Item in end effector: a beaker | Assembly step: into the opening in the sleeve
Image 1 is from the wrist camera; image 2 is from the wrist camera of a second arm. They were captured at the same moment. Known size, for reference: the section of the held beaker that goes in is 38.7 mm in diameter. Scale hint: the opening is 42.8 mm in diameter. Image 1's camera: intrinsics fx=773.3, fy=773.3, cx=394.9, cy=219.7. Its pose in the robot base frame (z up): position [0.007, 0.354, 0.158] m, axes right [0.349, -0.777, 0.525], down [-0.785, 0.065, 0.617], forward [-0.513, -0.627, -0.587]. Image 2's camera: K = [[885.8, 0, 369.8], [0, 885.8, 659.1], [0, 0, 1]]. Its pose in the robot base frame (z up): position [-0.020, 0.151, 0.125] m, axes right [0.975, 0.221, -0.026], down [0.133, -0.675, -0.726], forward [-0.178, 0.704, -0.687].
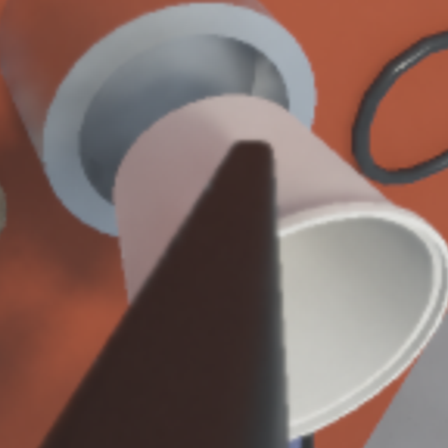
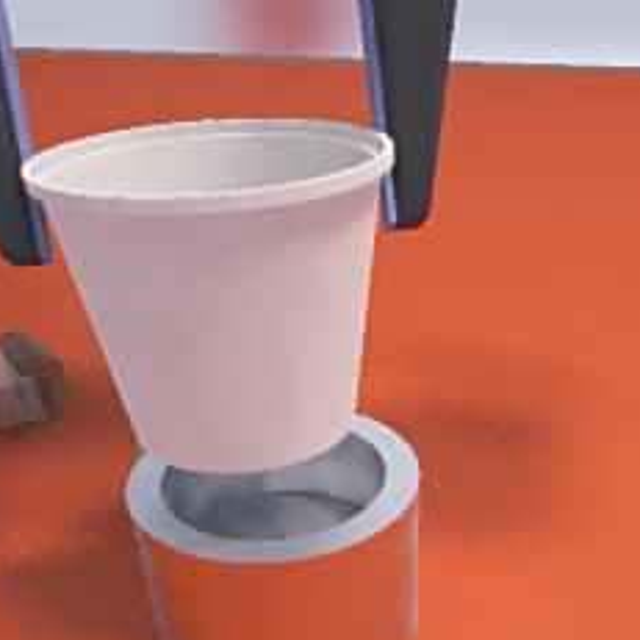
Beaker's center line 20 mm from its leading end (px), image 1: (255, 249)
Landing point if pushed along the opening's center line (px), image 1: (194, 147)
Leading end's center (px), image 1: (217, 181)
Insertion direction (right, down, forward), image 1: [-0.52, -0.62, 0.59]
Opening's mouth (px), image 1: (191, 132)
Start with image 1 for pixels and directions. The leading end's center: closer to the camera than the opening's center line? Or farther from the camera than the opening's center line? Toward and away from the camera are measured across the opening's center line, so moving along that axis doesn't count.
Farther
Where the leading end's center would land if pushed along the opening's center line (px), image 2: (253, 476)
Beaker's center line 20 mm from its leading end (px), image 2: (231, 307)
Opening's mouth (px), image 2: (273, 474)
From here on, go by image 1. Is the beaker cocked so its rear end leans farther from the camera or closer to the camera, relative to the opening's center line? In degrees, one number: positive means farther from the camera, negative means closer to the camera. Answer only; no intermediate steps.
-1
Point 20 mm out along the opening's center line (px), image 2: (262, 374)
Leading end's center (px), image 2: (246, 420)
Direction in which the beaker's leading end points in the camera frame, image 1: [-0.48, -0.64, 0.61]
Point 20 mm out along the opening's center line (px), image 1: (232, 193)
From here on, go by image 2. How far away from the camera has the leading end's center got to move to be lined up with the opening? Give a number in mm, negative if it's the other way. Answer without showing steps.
0
